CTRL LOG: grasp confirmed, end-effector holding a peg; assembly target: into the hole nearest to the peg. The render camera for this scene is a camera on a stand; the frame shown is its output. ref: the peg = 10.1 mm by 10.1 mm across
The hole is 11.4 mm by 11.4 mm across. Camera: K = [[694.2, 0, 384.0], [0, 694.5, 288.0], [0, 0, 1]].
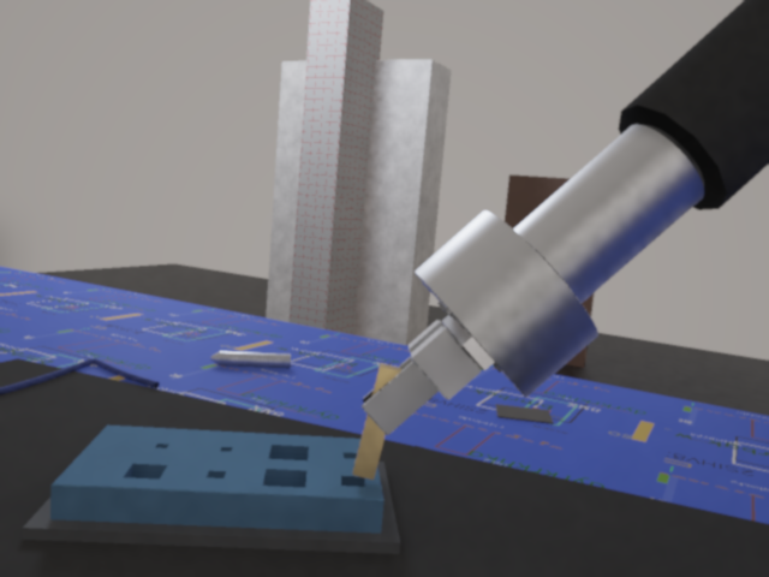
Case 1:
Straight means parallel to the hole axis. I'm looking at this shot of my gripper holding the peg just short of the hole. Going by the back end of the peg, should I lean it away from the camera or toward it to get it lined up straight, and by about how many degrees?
Toward the camera, 5°

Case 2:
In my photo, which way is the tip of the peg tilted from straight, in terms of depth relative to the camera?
Toward the camera

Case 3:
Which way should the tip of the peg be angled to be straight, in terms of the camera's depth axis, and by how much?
Away from the camera, 5°

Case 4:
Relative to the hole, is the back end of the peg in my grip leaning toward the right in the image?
Yes

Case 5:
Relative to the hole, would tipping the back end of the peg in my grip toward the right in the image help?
No

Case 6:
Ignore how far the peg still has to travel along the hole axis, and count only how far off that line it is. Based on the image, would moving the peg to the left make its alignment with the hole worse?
No
